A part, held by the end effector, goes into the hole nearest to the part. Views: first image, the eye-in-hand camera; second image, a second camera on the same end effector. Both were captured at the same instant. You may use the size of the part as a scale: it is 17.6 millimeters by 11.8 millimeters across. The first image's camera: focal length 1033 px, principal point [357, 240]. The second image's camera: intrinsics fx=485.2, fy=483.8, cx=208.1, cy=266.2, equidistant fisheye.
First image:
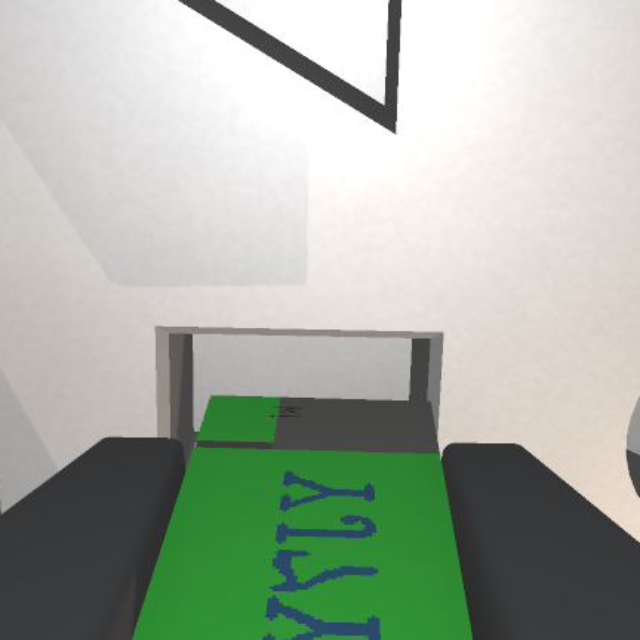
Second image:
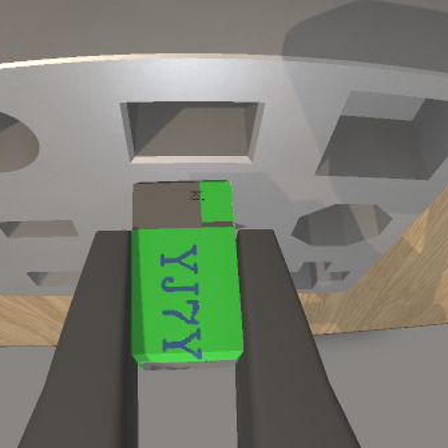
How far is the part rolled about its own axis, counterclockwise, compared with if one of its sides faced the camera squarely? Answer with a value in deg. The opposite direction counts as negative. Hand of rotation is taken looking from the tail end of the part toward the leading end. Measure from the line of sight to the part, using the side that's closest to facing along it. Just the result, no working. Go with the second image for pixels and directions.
-0.4
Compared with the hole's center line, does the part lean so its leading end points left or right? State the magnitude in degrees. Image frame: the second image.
1.4° left
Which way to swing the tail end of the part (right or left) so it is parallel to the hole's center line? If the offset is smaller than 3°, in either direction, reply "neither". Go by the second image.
neither
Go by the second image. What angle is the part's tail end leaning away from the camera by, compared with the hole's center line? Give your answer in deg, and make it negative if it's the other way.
0.0
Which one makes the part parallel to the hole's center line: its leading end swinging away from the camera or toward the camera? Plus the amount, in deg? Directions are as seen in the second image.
0.0°
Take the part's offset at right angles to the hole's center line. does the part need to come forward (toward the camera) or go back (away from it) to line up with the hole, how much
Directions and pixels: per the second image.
forward, 3 mm
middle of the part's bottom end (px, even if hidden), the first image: [319, 459]
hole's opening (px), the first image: [298, 431]
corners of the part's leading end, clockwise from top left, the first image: [224, 401], [417, 406], [411, 515], [224, 509]
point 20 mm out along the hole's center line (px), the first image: [291, 549]
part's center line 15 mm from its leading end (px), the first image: [312, 562]
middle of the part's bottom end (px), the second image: [181, 194]
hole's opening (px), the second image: [191, 134]
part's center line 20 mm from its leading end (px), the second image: [185, 294]
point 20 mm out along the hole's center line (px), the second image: [193, 225]
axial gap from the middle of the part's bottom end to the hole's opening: 12 mm
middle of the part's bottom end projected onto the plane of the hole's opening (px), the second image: [181, 144]
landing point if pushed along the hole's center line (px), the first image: [320, 400]
